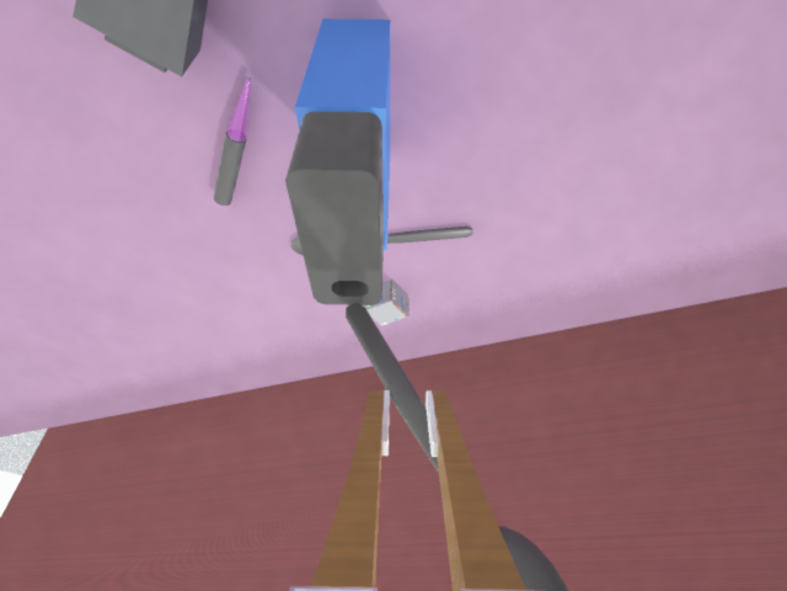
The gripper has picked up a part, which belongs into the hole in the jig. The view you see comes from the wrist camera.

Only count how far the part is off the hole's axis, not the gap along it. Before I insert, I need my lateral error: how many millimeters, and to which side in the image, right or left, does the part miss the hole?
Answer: 1 mm, right
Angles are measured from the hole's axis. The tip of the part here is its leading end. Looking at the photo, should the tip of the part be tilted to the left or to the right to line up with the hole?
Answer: To the right.
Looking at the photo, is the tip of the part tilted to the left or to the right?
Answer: To the left.
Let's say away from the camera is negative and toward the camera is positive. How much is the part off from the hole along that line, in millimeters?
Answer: -10 mm
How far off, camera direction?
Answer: 10 mm too far from the camera.
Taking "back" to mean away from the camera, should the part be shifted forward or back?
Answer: forward
